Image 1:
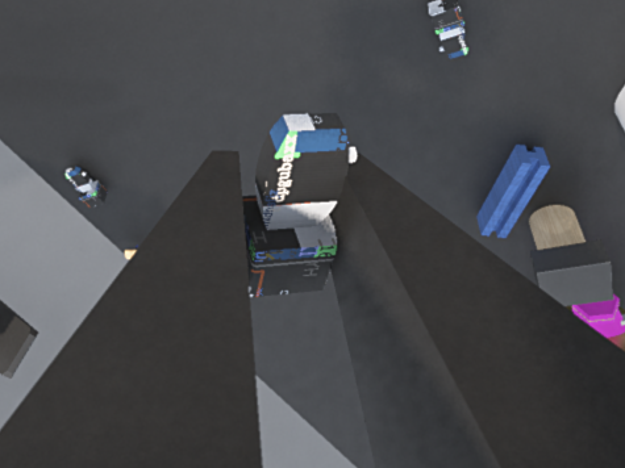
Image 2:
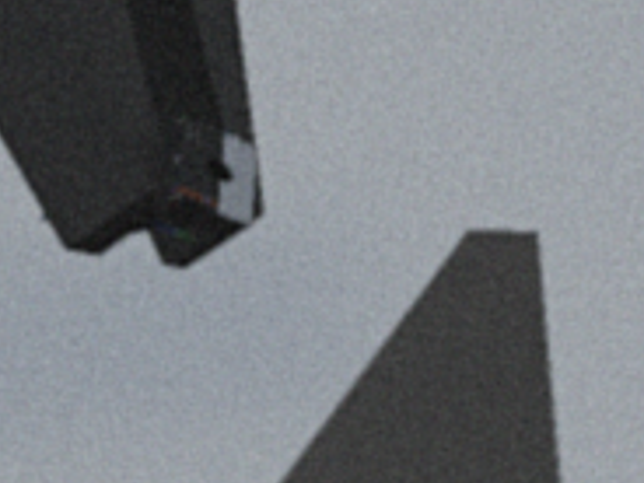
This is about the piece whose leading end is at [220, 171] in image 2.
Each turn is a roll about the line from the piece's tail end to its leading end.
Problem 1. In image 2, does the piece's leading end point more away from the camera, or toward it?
toward

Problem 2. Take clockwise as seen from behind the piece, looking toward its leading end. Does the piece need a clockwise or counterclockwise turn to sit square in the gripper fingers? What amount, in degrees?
12° clockwise

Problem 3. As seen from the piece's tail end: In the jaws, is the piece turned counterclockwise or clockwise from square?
counterclockwise

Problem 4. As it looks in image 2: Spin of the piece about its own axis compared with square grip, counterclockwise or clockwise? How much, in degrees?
12° clockwise
